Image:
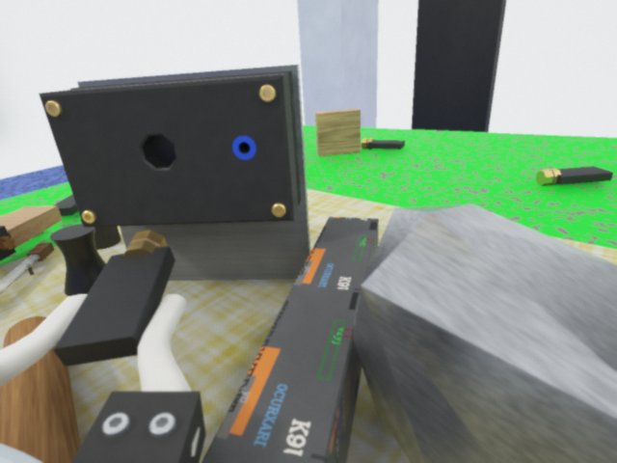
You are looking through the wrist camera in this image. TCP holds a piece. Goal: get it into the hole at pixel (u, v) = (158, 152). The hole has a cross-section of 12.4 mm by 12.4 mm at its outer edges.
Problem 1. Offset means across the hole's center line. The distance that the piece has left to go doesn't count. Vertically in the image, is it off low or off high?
Low
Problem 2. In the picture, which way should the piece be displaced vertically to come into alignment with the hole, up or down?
Up
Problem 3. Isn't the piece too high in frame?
No
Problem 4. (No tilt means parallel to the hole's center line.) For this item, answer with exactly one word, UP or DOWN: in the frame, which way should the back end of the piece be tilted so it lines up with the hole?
UP
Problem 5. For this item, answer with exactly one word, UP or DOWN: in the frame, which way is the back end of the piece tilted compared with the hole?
DOWN
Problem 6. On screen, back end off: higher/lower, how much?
Lower, 7°
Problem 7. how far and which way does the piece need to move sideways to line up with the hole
2.2 mm left
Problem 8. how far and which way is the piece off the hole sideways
2.2 mm right
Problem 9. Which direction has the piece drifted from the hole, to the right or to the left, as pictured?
It has drifted to the right.
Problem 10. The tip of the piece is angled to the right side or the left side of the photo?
It is angled to the left side.
